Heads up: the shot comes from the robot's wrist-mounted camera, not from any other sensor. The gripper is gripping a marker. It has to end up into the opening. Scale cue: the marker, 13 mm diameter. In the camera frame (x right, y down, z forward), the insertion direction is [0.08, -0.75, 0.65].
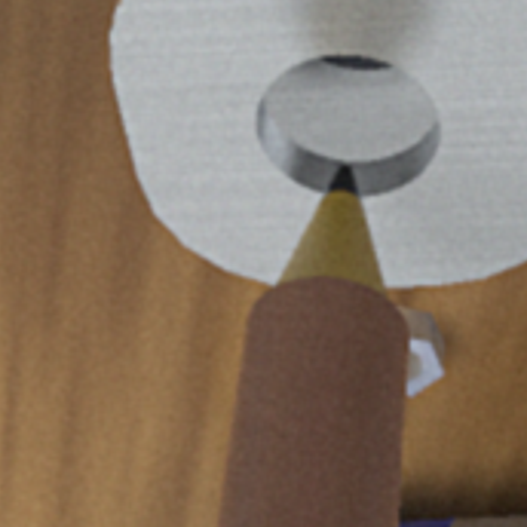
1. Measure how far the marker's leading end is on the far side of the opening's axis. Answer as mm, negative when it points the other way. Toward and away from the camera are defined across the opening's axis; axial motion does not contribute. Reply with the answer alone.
3.1

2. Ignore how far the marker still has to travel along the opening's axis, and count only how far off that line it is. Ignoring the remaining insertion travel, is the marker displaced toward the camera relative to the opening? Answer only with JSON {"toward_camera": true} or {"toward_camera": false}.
{"toward_camera": false}

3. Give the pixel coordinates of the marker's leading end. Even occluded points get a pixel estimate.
(345, 170)

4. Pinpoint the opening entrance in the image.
(348, 128)

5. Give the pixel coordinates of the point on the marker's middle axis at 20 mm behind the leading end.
(326, 342)

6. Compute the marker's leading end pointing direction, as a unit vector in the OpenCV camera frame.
[0.08, -0.75, 0.65]

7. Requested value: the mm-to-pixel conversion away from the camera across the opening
9.2

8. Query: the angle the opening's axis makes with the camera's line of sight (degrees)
40.6

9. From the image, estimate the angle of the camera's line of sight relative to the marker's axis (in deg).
41.8

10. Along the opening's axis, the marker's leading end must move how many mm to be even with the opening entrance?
1.7 mm

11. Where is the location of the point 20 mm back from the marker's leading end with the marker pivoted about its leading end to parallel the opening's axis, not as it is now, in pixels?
(326, 342)

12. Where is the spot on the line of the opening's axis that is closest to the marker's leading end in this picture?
(346, 141)

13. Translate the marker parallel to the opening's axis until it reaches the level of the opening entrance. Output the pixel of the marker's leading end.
(346, 157)
